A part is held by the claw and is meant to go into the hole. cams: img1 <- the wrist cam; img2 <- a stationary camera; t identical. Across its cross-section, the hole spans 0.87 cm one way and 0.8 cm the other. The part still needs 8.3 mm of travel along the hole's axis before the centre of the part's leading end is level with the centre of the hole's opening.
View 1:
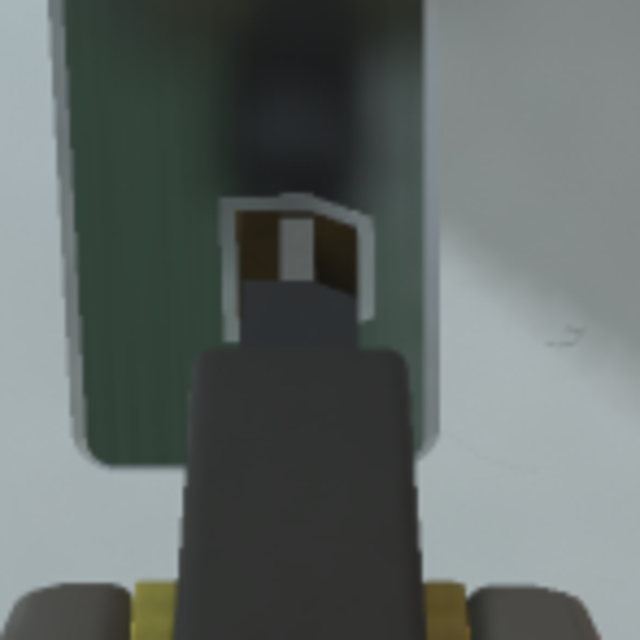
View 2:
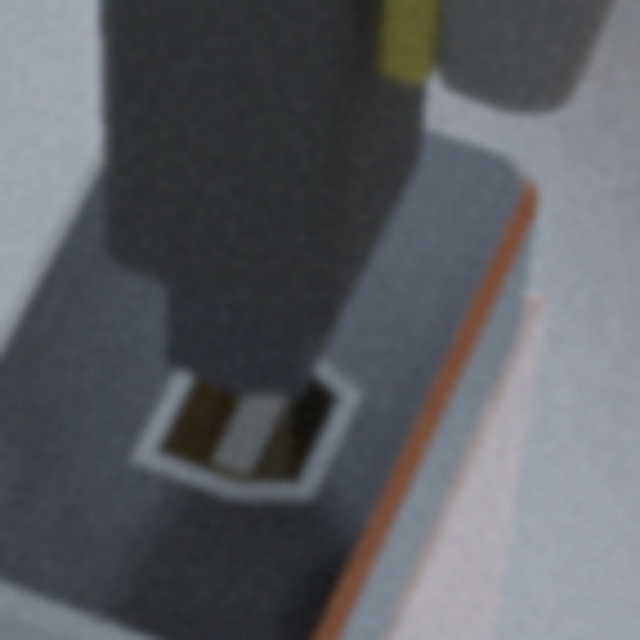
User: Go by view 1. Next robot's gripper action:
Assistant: It's lined up and straight, so slide it straight in.

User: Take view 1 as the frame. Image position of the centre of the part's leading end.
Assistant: (300, 334)

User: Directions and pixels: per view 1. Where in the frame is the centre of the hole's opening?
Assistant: (297, 268)

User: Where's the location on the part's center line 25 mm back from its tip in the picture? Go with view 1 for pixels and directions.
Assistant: (299, 576)

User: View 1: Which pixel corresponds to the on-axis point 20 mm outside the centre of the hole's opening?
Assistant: (297, 439)

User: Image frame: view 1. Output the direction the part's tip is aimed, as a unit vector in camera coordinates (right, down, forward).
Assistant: [0.01, -0.35, 0.94]

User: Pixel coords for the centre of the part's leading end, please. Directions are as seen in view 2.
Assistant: (258, 335)

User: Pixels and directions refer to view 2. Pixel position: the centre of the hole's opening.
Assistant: (253, 415)

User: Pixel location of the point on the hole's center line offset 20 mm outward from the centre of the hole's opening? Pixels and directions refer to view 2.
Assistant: (260, 209)

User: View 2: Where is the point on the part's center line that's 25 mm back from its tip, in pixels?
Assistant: (269, 53)

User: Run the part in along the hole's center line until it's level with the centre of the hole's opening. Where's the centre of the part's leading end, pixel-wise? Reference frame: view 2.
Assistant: (255, 416)

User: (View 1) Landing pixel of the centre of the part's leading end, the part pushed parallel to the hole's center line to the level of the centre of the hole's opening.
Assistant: (300, 268)
